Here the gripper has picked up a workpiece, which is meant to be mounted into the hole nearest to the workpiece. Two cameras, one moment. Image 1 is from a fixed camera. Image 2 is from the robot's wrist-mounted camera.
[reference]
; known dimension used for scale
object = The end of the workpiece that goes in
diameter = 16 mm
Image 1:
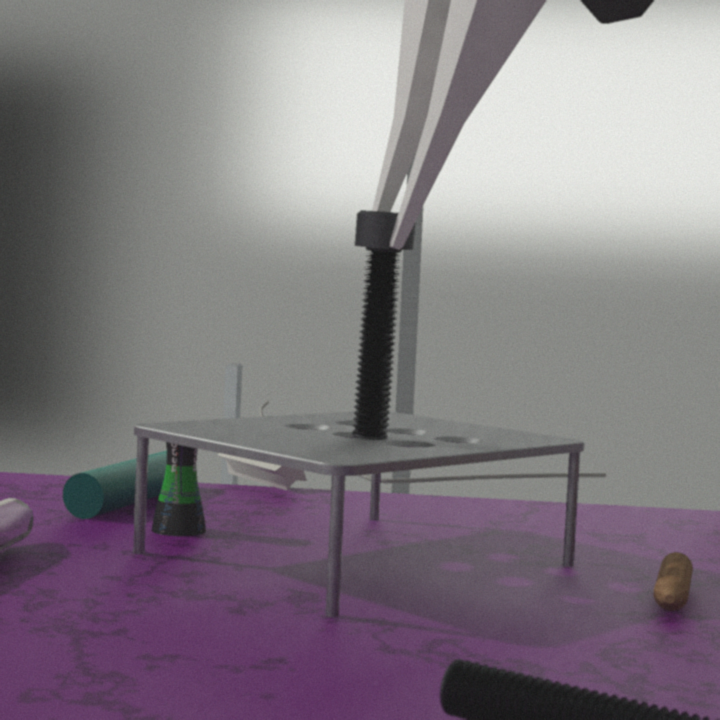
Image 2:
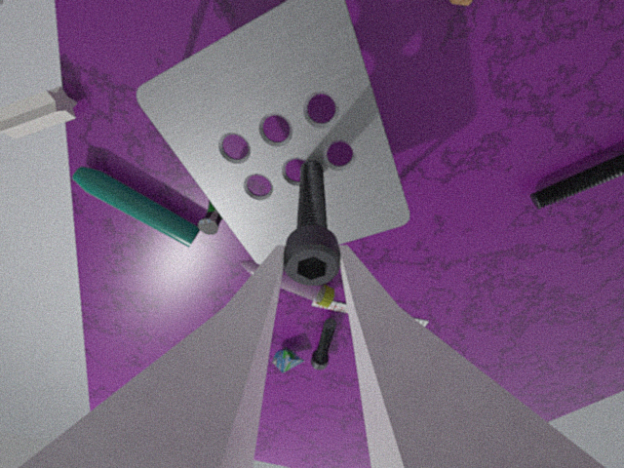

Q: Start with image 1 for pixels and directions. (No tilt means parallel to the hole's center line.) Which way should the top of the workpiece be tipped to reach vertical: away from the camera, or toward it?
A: away

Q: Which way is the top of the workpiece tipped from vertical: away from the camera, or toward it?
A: toward

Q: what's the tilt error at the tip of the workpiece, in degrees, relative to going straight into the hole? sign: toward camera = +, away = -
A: -3°

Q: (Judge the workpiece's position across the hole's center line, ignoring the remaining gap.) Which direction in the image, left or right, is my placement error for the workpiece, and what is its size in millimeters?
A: Right, 5.7 mm

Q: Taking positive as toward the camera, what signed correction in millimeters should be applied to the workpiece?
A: -8.6 mm
